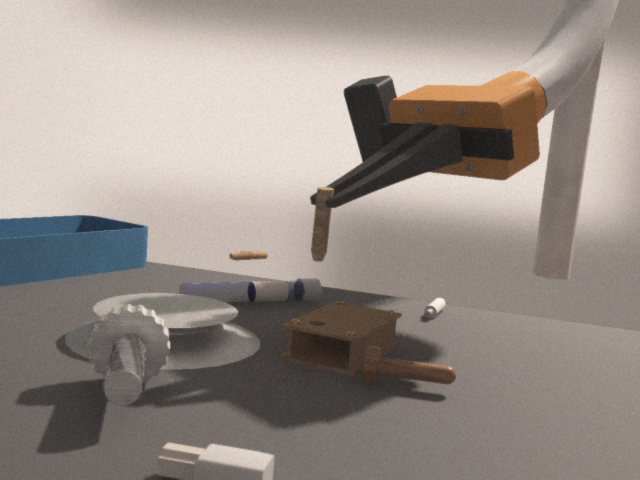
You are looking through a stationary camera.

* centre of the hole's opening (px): (317, 323)
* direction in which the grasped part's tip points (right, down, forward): [-0.10, 0.96, 0.24]
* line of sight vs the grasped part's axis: 74 deg
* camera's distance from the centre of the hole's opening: 42.1 cm
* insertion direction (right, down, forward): [-0.08, 0.99, 0.14]
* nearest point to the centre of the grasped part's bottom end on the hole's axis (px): (322, 260)
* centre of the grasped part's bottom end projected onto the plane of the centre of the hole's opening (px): (312, 323)

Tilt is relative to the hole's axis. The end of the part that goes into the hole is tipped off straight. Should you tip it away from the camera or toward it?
toward

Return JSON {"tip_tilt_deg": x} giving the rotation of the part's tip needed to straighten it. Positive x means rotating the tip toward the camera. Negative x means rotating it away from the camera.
{"tip_tilt_deg": 6}

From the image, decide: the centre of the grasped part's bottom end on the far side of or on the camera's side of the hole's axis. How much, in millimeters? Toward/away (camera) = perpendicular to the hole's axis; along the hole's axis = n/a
Unclear from this view: probably between 10.0 mm to the camera's side and 0.0 mm. I'd look again from closer, or from another side.

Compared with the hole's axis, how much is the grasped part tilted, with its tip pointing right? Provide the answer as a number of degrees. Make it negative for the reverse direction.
-1
